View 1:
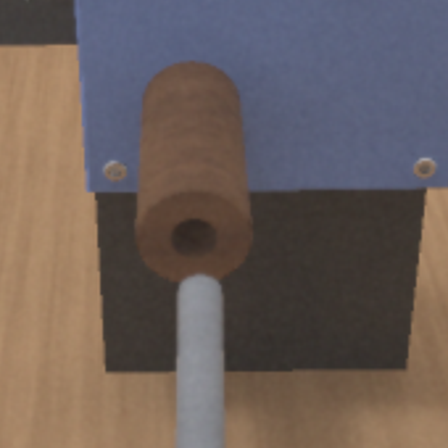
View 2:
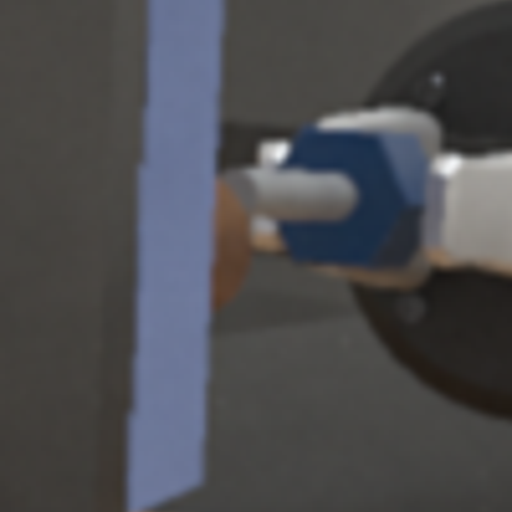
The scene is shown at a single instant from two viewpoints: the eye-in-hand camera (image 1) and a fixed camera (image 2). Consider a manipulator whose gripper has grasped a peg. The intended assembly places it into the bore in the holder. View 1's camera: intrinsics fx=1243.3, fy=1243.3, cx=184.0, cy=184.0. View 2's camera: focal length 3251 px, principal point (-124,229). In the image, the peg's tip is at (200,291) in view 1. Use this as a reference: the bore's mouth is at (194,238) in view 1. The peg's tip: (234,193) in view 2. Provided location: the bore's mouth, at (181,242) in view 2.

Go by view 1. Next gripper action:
Tilt the peg's tail end 5° to the near side, pivoting on its leading end. Move the peg 0.7 mm left and 3.9 mm to the far side. Then guide it straight in.

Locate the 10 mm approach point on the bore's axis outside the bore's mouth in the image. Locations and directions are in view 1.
(195,279)

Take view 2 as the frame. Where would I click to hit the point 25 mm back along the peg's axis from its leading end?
(308,196)

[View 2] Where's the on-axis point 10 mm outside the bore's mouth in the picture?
(213,233)

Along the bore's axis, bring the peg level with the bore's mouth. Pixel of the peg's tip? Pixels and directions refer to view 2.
(177,207)

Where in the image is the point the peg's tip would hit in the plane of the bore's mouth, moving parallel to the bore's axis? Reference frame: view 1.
(198,216)
